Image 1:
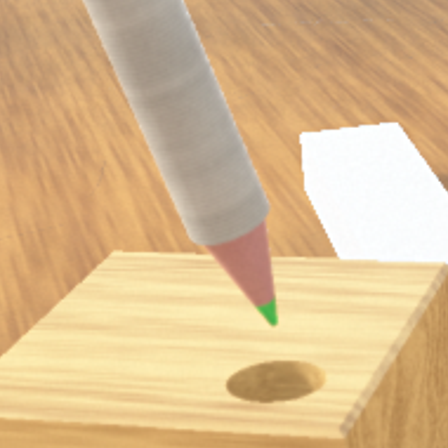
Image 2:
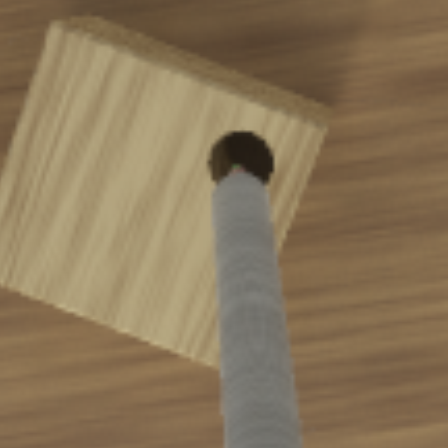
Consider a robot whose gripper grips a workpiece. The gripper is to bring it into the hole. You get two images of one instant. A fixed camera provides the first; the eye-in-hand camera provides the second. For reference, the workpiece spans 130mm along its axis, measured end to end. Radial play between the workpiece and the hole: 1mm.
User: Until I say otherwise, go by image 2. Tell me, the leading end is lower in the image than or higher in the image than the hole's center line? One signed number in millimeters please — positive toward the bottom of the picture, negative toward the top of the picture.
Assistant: -0.4
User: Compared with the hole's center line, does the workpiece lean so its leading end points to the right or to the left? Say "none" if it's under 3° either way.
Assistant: left
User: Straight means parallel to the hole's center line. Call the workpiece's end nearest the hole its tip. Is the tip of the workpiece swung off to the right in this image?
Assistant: No.
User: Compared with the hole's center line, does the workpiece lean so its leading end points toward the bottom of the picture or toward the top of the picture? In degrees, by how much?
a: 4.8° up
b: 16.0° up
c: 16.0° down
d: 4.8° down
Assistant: b
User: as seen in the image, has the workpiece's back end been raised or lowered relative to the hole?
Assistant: it's been lowered.
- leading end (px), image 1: (274, 324)
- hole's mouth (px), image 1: (276, 381)
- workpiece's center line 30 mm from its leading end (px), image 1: (165, 72)
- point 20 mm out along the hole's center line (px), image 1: (259, 199)
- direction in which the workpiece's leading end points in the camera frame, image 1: [0.35, 0.82, 0.45]
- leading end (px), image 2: (237, 166)
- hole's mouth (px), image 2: (241, 163)
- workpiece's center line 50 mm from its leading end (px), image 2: (251, 319)
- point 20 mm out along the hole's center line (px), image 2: (228, 179)
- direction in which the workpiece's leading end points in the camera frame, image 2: [-0.02, -0.53, 0.85]
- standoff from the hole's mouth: 6.4 mm
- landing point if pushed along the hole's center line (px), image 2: (240, 161)
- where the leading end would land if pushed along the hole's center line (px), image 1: (279, 380)
